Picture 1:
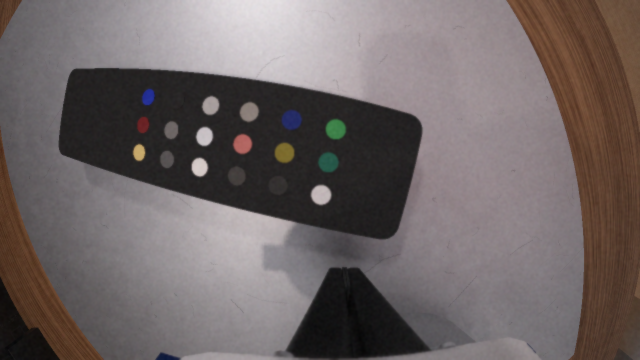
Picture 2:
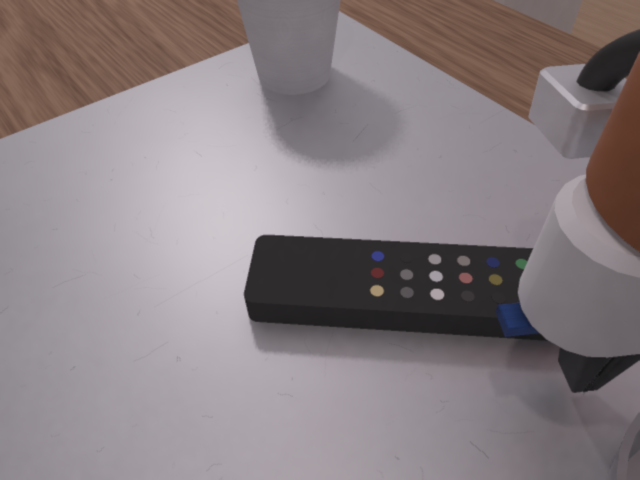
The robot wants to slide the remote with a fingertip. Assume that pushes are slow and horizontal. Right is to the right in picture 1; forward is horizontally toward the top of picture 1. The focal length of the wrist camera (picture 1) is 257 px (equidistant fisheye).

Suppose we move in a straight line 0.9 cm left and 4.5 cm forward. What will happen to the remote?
It slides, and turns counterclockwise by about 15° (seen from above).
